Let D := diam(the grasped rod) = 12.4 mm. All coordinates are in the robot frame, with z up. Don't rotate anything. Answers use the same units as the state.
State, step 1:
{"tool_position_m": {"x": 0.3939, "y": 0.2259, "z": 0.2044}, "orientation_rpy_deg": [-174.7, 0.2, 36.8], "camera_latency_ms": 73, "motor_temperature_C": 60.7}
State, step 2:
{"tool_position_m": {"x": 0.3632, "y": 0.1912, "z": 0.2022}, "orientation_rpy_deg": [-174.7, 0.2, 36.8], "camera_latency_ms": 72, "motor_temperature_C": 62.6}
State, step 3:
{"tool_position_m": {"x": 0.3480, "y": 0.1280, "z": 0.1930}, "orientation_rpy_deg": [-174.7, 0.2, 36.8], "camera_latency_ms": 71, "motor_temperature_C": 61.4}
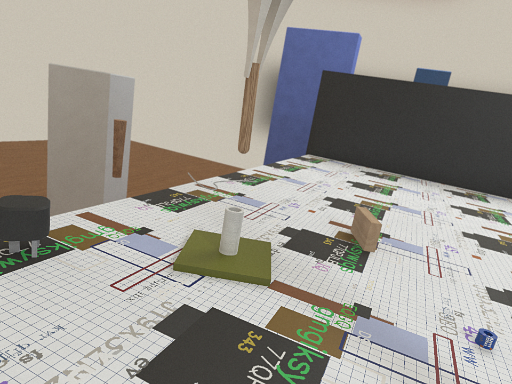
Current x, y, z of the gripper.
{"x": 0.3480, "y": 0.1280, "z": 0.1930}
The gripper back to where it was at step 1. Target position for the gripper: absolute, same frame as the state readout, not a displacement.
{"x": 0.3939, "y": 0.2259, "z": 0.2044}
